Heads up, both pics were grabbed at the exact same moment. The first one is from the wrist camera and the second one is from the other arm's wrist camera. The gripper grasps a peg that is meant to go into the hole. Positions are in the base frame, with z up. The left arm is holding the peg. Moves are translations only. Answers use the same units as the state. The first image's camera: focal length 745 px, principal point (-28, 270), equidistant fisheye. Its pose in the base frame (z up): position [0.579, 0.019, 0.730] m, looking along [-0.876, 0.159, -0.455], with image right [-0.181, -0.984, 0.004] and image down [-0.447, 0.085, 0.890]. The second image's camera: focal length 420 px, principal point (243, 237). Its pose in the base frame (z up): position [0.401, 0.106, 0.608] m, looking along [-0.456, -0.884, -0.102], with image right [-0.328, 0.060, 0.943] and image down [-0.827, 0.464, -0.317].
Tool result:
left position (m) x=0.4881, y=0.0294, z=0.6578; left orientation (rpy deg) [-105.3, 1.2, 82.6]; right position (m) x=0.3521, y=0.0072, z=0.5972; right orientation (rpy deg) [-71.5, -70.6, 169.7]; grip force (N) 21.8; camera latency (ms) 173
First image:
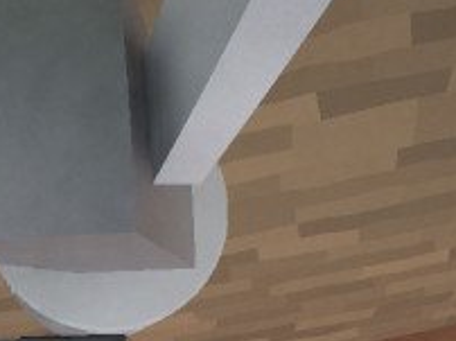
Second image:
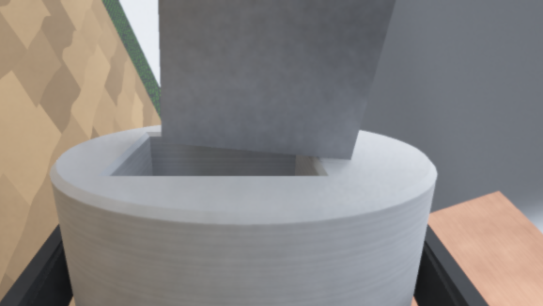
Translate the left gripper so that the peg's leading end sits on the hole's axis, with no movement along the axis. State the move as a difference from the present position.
x=0.0033, y=0.0078, z=-0.0082
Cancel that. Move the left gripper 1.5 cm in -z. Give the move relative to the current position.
x=0.0000, y=0.0000, z=-0.0150
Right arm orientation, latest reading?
[-71.5, -70.6, 169.7]
